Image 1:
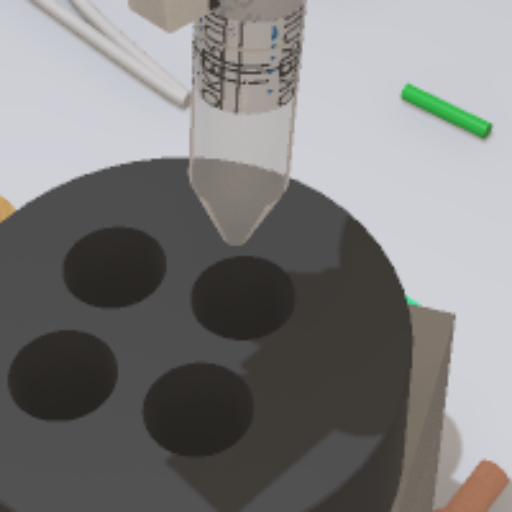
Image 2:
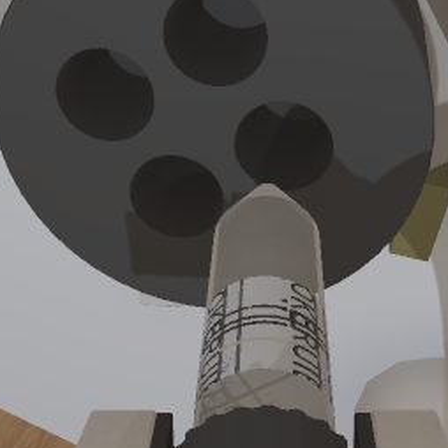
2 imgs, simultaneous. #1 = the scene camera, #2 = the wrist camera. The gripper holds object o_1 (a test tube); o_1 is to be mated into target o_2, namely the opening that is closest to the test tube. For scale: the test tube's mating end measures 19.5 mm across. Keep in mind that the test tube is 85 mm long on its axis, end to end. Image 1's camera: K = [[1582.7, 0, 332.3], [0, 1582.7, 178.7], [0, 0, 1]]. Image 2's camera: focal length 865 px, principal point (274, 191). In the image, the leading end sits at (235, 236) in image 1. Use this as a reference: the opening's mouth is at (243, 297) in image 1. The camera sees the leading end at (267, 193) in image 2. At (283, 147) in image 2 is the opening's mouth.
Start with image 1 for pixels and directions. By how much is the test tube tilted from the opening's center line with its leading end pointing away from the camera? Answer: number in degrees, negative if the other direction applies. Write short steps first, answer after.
If it were straight, the test tube would be seen about 39° from end-on
It's seen about 43° from end-on
Its tail end leans 43 - 39 = 4° further from the camera, so its leading end points nearer to the camera
Answer: -4

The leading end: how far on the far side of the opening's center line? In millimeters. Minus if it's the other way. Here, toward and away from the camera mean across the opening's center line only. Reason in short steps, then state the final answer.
Image 1: leading end at (235, 236), opening at (243, 297)
Image 2: leading end at (267, 193), opening at (283, 147)
Let g be the gap along the axis, d the offset away from image 1's camera, and s the offset to the right in image 1
s ≈ -1.0 mm
In image 1 it looks 12.2 mm out along the axis: 0.6 g + 0.8 d = 12.2
In image 2 it looks 9.8 mm out along the axis: 0.46 g - 0.78 d + 0.43 s = 9.8
Solving: g = 21.2 mm, d = -0.6 mm
Answer: -0.6
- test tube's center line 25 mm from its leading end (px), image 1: (240, 146)
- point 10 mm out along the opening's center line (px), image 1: (241, 267)
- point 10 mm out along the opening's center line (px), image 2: (279, 168)
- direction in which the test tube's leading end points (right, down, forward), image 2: [0.00, -0.50, 0.87]
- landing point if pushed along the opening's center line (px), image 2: (278, 146)
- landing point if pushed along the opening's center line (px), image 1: (238, 300)

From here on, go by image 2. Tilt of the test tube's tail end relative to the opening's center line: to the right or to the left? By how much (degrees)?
right, 6°

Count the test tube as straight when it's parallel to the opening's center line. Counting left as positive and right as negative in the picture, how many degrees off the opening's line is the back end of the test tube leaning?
-6°
